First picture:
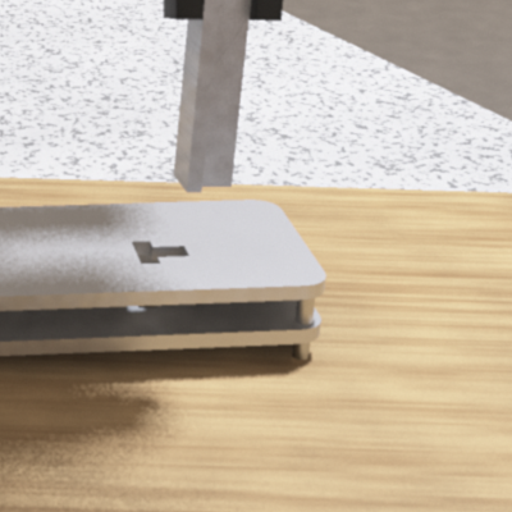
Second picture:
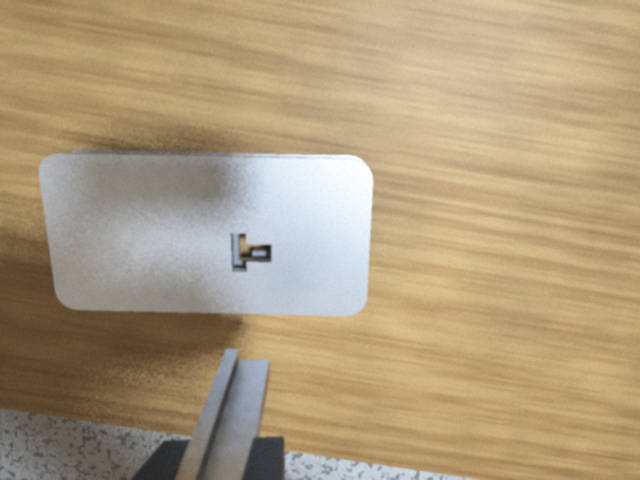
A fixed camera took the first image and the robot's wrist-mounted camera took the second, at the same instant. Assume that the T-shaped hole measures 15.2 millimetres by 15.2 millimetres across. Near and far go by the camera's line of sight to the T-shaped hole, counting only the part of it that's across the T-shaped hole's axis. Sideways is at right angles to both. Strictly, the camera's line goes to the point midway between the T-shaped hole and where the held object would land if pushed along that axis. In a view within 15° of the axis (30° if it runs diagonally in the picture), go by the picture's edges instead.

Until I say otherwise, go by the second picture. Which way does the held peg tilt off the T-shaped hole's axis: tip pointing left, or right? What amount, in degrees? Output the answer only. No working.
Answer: Left, 0.9 degrees
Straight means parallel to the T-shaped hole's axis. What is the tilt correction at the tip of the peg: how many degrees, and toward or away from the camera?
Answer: 3.8° toward the camera
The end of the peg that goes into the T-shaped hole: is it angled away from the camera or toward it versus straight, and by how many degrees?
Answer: Away from the camera, 3.8°
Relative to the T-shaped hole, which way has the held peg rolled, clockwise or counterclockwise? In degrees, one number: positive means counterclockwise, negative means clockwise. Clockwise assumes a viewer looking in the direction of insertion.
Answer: 2.4
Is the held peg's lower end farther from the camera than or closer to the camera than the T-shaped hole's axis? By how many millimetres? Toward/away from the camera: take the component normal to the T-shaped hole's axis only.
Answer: Farther, 25.1 mm
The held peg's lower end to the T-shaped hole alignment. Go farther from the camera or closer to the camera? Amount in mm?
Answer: Closer, 25.1 mm
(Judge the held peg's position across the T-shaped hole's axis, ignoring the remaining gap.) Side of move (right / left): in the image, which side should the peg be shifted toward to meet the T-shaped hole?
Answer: Left
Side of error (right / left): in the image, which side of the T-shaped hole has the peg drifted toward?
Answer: Right
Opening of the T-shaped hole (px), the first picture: (161, 251)
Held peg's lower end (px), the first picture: (204, 183)
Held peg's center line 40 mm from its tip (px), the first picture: (218, 38)
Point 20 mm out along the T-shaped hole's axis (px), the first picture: (165, 188)
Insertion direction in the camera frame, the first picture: [-0.02, 0.92, 0.38]
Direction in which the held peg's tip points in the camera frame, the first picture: [-0.06, 0.94, 0.32]
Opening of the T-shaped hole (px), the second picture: (251, 253)
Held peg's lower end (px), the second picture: (248, 367)
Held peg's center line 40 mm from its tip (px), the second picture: (227, 447)
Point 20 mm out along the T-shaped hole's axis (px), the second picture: (242, 270)
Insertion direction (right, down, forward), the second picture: [0.02, -0.26, 0.96]
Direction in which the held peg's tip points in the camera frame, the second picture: [-0.02, -0.21, 0.98]
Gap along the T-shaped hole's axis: 33.6 mm
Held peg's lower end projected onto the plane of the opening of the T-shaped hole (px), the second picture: (262, 322)
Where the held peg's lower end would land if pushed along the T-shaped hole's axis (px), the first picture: (196, 295)
